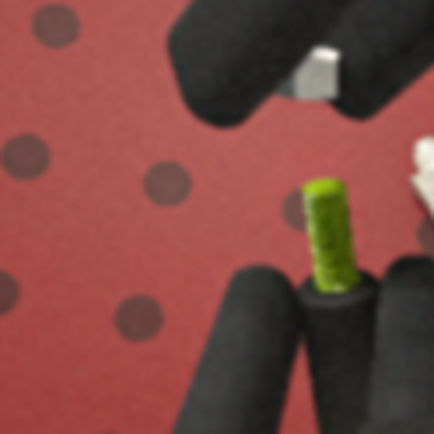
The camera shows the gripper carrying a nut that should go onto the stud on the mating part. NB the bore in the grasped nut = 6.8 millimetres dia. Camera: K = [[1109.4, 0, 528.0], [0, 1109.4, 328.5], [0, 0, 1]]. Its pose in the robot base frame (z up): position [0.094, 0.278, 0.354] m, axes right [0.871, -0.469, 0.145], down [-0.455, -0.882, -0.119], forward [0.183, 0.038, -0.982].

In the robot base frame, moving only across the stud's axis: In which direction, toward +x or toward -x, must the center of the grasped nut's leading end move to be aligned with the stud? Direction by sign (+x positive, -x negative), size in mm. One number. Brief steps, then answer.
Move to the right ≈ 1.8 mm, along [0.94, -0.33, -0.01]
Move away from the viewer ≈ -0.5 mm, along [0.18, 0.53, -0.83]
x: 1.8 × 0.94 + -0.5 × 0.18 = 1.6 mm
Final answer: 1.6
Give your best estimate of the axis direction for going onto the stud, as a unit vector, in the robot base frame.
[-0.28, -0.78, -0.56]
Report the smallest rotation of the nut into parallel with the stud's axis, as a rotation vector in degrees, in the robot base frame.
[4, -7, 8]
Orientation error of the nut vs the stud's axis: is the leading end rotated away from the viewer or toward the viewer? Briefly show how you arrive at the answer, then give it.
If it were straight, the nut would be seen about 75° from end-on
It's seen about 81° from end-on
Its rear end leans 81 - 75 = 6° away from the viewer, so its leading end points toward the viewer
Final answer: Toward
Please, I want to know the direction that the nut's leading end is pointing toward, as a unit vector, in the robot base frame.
[-0.44, -0.77, -0.47]
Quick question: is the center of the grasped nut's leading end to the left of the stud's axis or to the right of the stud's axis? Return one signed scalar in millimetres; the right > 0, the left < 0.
-1.8
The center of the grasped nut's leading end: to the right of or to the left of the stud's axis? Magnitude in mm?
Left, 1.8 mm
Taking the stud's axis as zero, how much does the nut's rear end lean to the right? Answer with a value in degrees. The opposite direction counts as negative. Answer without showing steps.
9
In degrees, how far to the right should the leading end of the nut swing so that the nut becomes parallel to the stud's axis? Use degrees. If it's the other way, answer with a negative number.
9
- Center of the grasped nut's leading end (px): (297, 92)
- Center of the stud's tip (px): (324, 185)
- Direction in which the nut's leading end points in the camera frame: [-0.09, 0.93, 0.35]
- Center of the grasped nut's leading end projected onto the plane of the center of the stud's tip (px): (311, 186)
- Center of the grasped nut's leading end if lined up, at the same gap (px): (312, 92)
